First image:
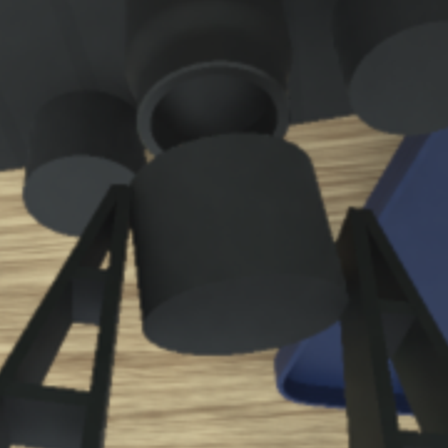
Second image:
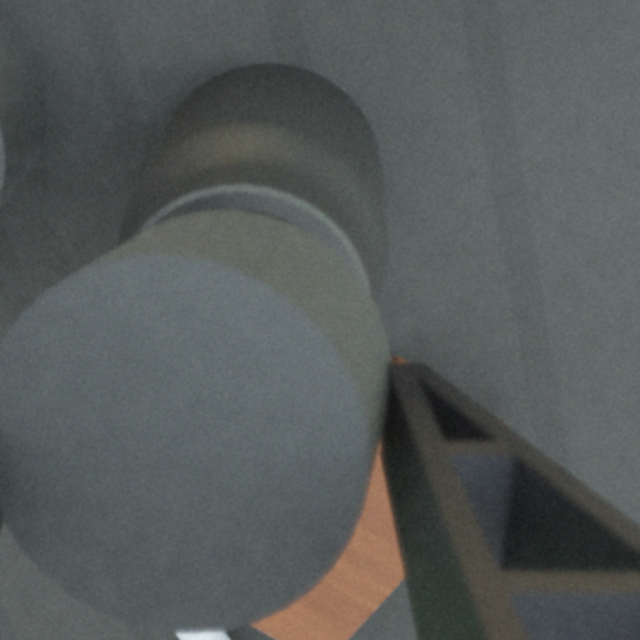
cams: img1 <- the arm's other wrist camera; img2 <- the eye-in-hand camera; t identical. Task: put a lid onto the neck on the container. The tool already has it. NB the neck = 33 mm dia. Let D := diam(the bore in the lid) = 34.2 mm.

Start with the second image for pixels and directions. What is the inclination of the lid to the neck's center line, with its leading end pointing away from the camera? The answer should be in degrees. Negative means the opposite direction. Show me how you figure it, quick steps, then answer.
Leading end at (228, 371)
20 mm back along its center line: (187, 425)
If it were straight, that would be at (210, 459)
The difference has a component of 26.7 px closer to the camera
At about 8.75 px/mm, that's 26.7 / 8.75 = 3.1 mm
Its rear end leans asin(3.1 / 20) = 9° that way, so its leading end points farther from the camera
Answer: +9
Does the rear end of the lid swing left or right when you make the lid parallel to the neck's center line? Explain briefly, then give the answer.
Leading end at (228, 371)
20 mm back along its center line: (187, 425)
If it were straight, that would be at (210, 459)
The difference has a component of 28.4 px left
At about 10.13 px/mm, that's 28.4 / 10.13 = 2.8 mm
Its rear end leans asin(2.8 / 20) = 8° that way, so its leading end points right
Answer: right
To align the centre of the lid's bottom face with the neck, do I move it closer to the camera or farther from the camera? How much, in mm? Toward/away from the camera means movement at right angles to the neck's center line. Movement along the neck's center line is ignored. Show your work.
The second image: leading end at (228, 371), neck at (240, 311)
The first image: leading end at (219, 186), neck at (213, 123)
Let g be the gap along the axis, d the offset away from the second image's camera, and s the offset to the right in the second image
s ≈ 0.0 mm
In the second image it looks 7.0 mm out along the axis: 0.4 g + 0.92 d = 7.0
In the first image it looks 12.6 mm out along the axis: 0.69 g - 0.68 d - 0.26 s = 12.6
Solving: g = 18.0 mm, d = -0.2 mm
Answer: farther, 0.2 mm
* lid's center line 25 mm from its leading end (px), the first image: (241, 303)
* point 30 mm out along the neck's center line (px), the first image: (224, 233)
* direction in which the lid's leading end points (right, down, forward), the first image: [-0.07, -0.84, 0.55]
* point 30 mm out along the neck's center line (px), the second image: (217, 423)
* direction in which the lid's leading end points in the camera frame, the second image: [0.23, -0.29, 0.93]
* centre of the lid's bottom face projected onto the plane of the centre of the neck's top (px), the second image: (240, 309)
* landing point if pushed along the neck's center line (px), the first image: (213, 124)
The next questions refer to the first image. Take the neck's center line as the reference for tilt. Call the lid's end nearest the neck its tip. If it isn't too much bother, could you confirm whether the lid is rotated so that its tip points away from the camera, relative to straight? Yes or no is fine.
No
